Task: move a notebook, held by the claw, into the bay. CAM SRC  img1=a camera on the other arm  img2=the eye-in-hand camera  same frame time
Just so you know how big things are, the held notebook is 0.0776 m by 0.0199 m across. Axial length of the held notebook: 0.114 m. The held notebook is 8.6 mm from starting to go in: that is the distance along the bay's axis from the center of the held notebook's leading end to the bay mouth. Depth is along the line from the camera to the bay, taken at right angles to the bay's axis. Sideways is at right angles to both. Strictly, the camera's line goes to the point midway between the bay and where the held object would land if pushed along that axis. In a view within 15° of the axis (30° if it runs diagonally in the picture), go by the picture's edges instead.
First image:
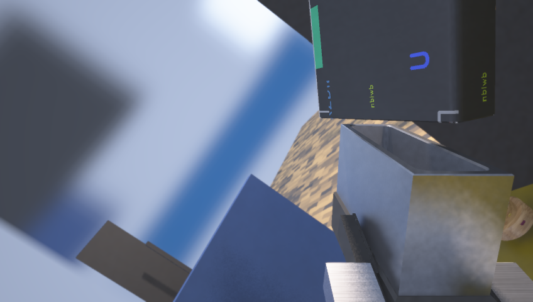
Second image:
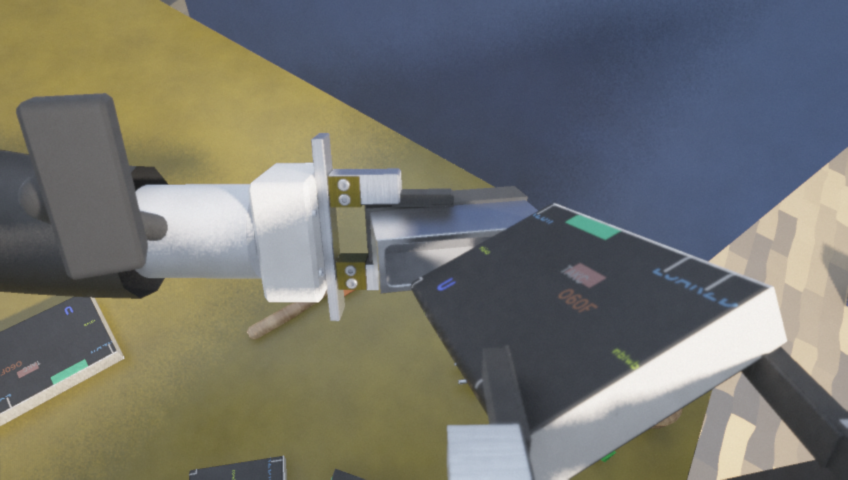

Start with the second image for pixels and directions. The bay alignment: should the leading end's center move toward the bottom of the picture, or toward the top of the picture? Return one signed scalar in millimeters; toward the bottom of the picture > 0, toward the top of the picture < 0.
+2.8
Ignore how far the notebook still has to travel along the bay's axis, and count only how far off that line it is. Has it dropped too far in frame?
No
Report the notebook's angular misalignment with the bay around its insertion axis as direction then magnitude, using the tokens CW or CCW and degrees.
CCW 24
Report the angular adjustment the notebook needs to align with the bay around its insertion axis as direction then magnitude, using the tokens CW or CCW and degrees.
CW 24
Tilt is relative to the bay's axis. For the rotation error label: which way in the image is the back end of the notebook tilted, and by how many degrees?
Right, 4°
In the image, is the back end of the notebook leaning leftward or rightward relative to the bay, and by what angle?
Rightward, 4°
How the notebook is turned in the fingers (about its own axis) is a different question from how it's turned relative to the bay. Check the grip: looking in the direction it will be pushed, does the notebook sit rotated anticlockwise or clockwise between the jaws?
It sits rotated anticlockwise between the jaws.
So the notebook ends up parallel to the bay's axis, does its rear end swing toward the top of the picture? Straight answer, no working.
No
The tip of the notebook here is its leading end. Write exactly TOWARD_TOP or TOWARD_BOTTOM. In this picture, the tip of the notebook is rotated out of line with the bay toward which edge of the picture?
TOWARD_BOTTOM
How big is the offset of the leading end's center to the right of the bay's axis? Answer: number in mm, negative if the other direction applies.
+8.5
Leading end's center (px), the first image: (387, 116)
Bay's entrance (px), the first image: (399, 140)
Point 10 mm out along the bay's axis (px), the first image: (402, 116)
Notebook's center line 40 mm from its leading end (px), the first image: (382, 18)
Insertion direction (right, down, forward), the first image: [0.00, 0.97, 0.25]
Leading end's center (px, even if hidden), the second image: (490, 259)
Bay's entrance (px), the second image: (467, 259)
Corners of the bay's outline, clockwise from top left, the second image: (384, 246), (546, 232), (543, 271), (386, 286)
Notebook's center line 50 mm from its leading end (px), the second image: (539, 298)
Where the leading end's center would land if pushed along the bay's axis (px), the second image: (485, 252)
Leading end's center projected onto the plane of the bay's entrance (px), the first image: (385, 136)
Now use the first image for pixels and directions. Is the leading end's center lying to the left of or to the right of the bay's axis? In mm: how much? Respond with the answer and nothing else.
Left, 5.7 mm
